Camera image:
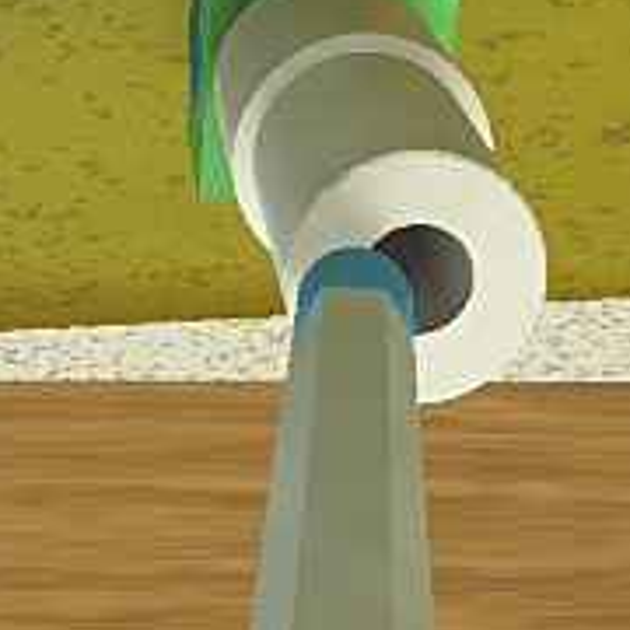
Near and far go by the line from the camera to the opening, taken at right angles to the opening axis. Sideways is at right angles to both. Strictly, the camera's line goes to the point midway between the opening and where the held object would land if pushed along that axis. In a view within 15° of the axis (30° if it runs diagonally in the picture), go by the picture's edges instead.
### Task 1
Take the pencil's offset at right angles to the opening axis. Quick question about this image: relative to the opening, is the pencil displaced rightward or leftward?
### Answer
It's displaced leftward.
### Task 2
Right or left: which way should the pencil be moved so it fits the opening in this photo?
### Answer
right
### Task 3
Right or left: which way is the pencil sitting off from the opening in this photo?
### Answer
left
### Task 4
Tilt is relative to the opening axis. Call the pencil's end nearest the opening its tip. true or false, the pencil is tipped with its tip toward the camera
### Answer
false
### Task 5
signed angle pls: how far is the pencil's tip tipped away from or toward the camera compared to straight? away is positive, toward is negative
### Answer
+8°
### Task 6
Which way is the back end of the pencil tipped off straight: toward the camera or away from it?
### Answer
The back end is tipped toward the camera.
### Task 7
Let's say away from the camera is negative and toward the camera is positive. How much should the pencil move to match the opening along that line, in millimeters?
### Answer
-3.2 mm
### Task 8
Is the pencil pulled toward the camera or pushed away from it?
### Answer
pulled
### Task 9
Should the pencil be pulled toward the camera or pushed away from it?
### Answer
pushed
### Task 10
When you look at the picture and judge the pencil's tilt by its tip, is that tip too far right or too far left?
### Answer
The tip is too far right.
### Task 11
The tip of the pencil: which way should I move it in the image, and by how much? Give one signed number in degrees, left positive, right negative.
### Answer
5°
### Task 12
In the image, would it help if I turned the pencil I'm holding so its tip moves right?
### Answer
No
